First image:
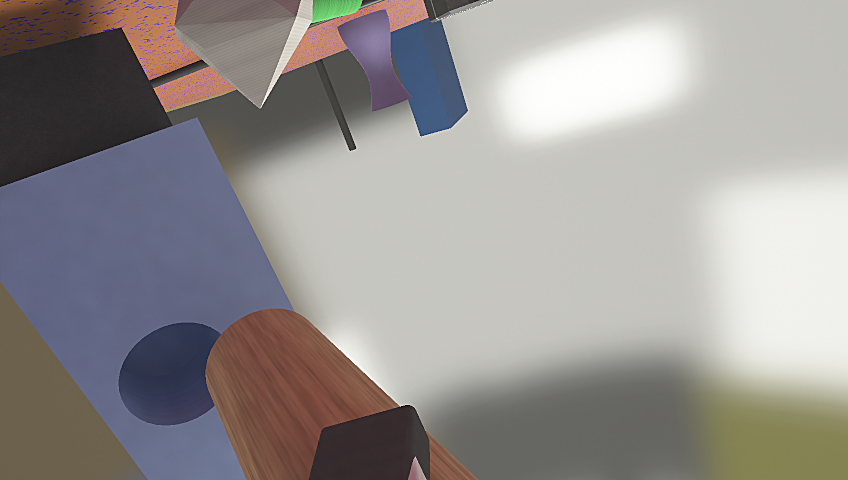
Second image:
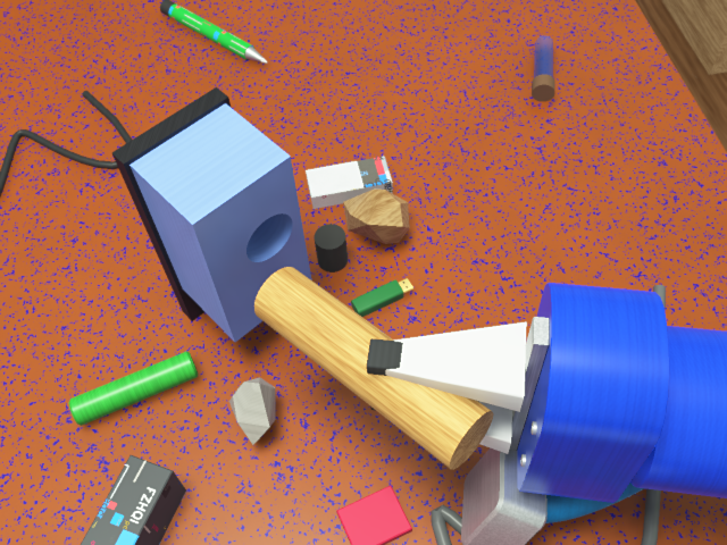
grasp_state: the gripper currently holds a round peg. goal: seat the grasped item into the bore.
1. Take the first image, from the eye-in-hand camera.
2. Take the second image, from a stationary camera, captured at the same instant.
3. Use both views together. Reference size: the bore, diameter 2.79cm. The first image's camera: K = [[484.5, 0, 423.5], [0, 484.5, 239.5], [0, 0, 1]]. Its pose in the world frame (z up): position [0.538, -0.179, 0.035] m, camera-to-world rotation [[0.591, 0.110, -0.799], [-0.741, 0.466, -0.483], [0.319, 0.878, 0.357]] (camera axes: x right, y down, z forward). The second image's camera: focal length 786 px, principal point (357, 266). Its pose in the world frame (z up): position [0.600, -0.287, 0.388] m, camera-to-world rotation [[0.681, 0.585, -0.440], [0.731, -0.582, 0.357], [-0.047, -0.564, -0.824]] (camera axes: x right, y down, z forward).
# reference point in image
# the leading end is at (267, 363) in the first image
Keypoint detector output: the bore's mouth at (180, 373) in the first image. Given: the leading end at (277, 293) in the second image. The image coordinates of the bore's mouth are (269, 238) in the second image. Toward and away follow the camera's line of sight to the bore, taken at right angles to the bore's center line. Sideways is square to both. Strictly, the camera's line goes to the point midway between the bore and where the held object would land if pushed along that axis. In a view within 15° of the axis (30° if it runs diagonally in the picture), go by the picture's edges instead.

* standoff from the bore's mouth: 25 mm
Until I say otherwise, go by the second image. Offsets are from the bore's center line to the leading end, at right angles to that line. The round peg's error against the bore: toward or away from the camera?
Toward
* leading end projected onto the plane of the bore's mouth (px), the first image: (237, 334)
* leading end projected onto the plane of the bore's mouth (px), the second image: (242, 260)
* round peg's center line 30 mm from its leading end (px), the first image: (312, 427)
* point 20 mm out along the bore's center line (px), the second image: (297, 262)
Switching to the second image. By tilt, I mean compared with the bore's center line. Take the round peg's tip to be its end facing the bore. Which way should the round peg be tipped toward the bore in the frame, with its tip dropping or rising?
rising
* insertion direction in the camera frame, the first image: [-0.59, -0.11, 0.80]
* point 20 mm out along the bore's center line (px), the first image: (196, 402)
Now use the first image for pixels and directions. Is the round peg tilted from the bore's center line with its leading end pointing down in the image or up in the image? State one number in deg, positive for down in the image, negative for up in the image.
-5
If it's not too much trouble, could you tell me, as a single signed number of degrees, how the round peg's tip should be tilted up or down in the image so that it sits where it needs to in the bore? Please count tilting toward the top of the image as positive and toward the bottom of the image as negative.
-5°
